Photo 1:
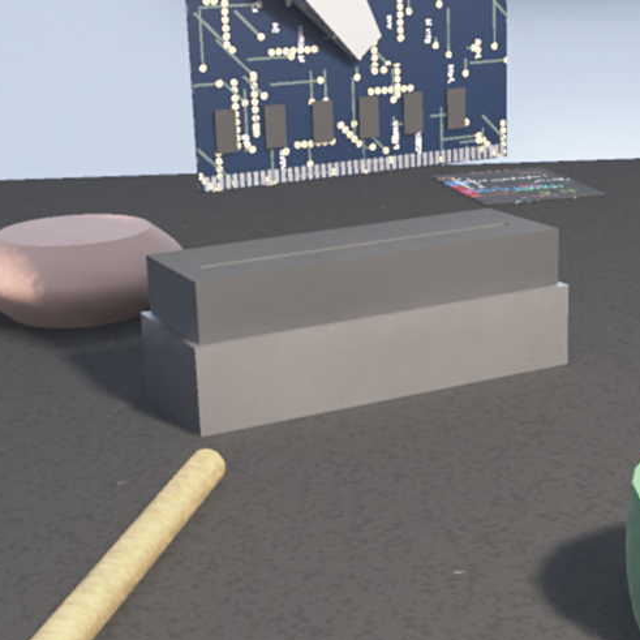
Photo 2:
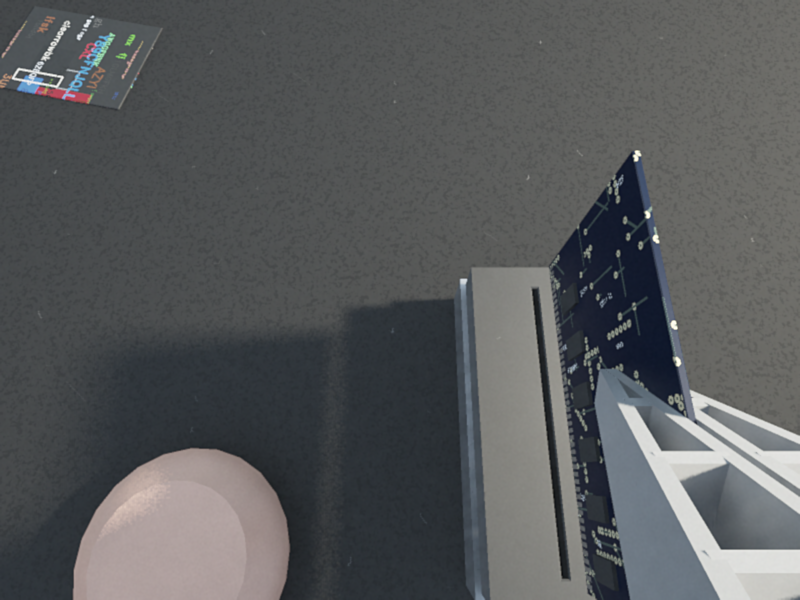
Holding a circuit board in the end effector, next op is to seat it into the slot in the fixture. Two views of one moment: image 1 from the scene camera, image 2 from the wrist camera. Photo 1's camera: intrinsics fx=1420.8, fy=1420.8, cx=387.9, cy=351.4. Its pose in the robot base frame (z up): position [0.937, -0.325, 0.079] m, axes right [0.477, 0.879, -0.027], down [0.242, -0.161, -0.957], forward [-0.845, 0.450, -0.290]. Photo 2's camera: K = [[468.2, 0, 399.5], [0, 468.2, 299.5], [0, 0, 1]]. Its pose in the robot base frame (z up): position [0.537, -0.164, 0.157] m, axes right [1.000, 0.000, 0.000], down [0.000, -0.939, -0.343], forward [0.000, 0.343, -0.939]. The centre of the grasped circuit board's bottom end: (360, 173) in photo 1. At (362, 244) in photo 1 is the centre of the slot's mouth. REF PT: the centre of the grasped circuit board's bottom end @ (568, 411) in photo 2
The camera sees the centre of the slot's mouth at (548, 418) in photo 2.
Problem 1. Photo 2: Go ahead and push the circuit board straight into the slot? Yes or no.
Yes. It's lined up and straight, so guide it straight in.
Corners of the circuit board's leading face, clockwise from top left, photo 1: (206, 191), (497, 157), (500, 157), (209, 192)
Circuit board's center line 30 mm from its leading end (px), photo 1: (357, 64)
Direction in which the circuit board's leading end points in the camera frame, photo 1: [0.03, 0.96, 0.29]
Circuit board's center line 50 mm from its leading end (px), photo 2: (651, 381)
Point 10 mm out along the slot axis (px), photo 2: (557, 415)
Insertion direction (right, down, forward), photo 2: [0.00, 0.34, 0.94]
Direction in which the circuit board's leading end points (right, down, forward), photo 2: [0.00, 0.34, 0.94]
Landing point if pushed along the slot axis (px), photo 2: (548, 418)
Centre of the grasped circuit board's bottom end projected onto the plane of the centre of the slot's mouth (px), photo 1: (363, 244)
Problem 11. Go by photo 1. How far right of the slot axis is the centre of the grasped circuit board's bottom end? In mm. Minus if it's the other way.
+0.2
